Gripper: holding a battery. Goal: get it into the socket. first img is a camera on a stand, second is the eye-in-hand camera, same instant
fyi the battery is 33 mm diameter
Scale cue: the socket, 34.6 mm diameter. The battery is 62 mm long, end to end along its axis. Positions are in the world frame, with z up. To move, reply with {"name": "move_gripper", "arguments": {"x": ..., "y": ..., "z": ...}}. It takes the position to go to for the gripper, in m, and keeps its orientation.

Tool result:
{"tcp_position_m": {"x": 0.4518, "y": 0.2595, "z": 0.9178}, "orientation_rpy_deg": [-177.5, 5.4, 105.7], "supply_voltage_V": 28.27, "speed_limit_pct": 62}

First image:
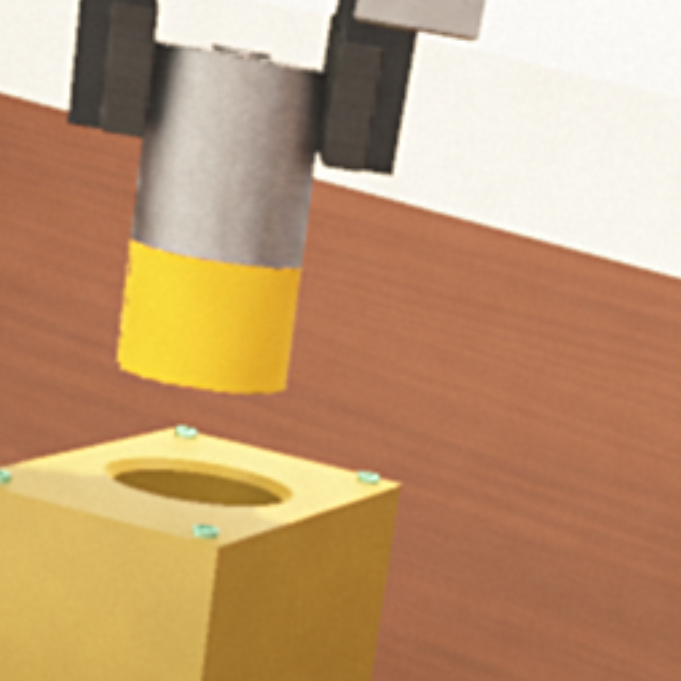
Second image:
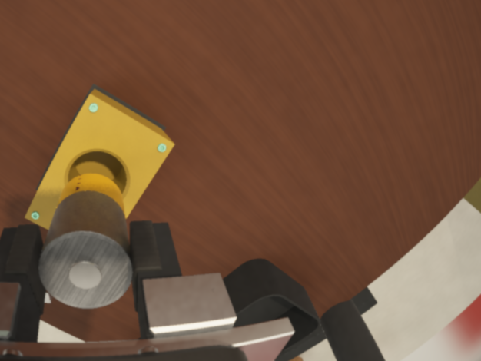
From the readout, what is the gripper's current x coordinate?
0.4518 m
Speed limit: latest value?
62%
